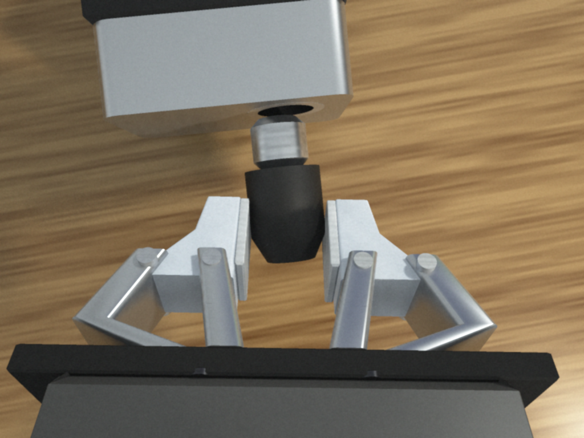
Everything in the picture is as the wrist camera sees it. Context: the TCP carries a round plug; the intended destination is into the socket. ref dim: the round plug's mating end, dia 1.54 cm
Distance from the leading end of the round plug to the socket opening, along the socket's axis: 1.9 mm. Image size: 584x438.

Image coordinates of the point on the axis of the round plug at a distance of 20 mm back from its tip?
(284, 190)

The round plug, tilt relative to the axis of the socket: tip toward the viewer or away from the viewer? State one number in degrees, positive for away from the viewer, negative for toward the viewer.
0

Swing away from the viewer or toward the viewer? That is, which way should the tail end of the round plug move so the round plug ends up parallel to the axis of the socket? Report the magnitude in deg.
0°

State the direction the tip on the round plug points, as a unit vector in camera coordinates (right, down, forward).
[-0.10, -0.99, -0.04]

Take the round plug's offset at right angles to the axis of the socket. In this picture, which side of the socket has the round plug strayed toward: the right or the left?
It has strayed toward the left.

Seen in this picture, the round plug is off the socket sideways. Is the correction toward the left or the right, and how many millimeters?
Toward the right, 2.6 mm

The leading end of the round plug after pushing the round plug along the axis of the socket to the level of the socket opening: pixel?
(276, 111)

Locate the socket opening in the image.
(285, 110)

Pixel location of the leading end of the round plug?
(276, 118)

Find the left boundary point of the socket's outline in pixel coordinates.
(257, 113)

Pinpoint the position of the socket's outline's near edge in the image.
(285, 105)

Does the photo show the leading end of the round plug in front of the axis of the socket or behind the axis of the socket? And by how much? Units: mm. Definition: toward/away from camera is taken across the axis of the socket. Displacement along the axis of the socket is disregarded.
0.1 mm in front

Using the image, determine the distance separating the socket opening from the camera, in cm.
13.7 cm

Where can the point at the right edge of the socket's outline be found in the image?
(313, 108)

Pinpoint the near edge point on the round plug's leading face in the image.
(276, 115)
